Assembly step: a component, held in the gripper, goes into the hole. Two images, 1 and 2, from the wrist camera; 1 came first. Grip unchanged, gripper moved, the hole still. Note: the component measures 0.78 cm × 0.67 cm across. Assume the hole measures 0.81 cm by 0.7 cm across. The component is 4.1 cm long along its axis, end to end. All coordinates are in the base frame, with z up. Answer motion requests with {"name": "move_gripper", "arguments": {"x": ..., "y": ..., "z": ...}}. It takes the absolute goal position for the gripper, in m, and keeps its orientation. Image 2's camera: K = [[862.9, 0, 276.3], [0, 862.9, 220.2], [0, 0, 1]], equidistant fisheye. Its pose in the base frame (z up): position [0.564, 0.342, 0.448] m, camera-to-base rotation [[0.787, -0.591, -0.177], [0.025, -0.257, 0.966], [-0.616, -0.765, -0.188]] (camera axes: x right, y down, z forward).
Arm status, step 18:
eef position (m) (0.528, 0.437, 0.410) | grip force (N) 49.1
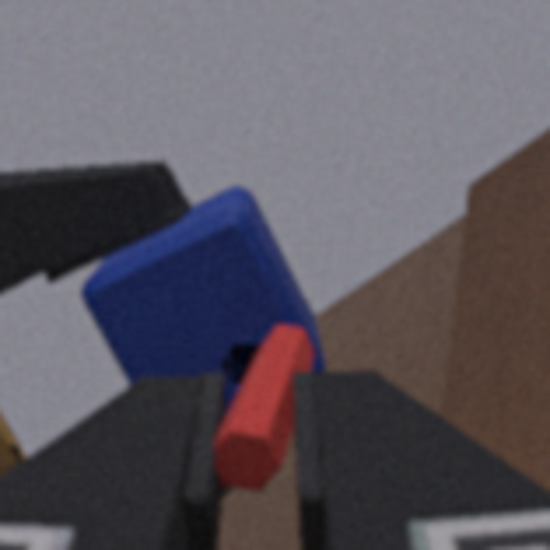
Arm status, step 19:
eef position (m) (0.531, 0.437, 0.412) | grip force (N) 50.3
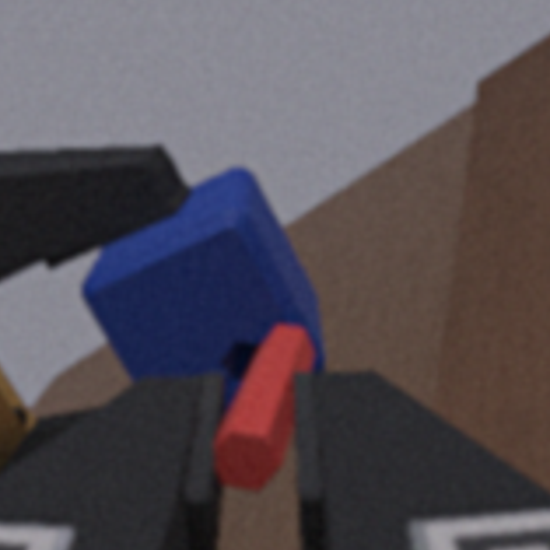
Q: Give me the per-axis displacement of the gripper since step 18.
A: (0.003, 0.000, 0.002)
